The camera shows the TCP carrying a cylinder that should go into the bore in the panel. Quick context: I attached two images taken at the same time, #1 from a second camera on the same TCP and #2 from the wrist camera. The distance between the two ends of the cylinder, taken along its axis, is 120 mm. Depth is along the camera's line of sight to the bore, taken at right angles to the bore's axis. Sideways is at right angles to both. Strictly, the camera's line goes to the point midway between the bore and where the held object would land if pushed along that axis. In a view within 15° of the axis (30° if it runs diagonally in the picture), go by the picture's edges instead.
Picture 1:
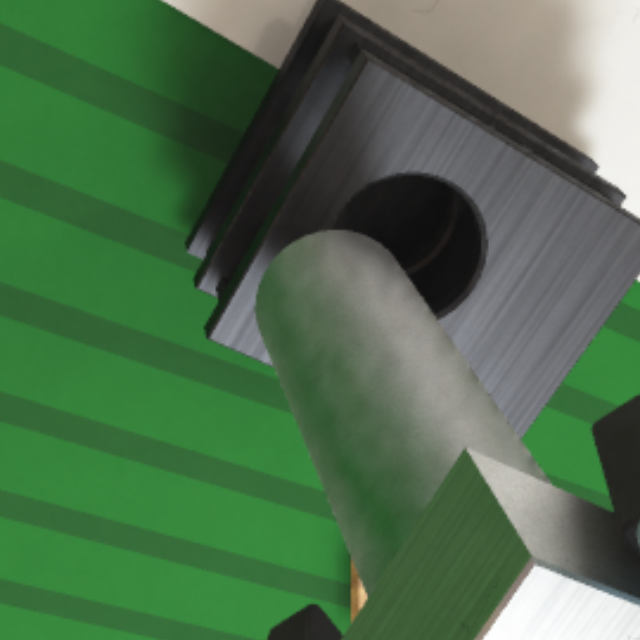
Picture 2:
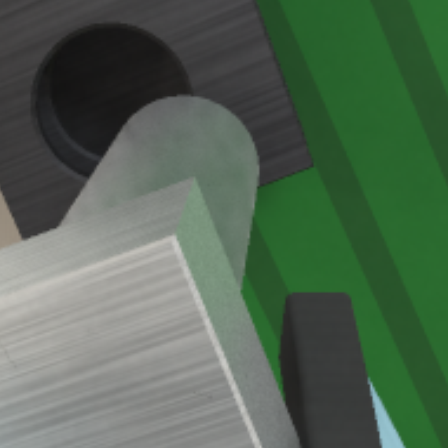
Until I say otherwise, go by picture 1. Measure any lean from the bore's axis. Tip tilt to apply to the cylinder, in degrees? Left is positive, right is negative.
-3°

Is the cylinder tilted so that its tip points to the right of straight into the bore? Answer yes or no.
no

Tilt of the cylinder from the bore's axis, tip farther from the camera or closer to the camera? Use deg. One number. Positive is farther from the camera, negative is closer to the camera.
3

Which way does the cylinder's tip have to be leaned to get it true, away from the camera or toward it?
Toward
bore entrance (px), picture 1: [406, 254]
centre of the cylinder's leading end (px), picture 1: [332, 305]
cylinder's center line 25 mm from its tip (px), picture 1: [365, 364]
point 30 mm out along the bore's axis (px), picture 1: [446, 326]
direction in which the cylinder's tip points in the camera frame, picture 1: [-0.30, -0.54, 0.79]
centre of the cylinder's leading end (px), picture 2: [183, 170]
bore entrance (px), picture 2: [111, 107]
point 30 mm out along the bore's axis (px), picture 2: [97, 136]
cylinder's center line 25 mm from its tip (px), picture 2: [169, 207]
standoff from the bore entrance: 16 mm
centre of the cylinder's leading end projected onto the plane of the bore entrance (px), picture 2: [186, 153]
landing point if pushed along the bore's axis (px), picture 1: [317, 267]
